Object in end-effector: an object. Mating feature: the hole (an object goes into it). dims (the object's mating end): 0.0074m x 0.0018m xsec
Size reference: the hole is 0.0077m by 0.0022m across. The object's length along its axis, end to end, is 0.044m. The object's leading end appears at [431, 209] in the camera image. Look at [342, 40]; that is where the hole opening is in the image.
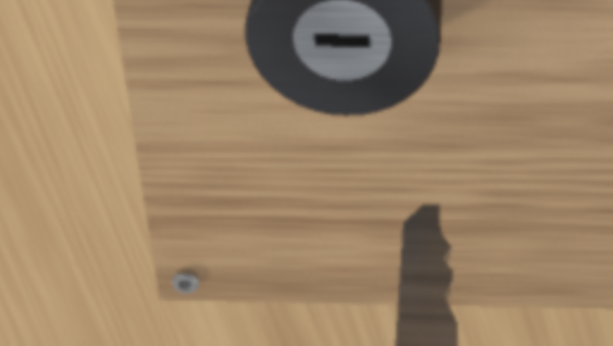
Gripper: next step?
Shift the object 1.44 cm left and 1.79 cm towards the camera. Then slide it straight in.
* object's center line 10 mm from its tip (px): [429, 275]
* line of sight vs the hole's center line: 38 degrees
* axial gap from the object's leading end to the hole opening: 1.04 cm
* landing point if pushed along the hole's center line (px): [433, 151]
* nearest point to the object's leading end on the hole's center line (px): [332, 92]
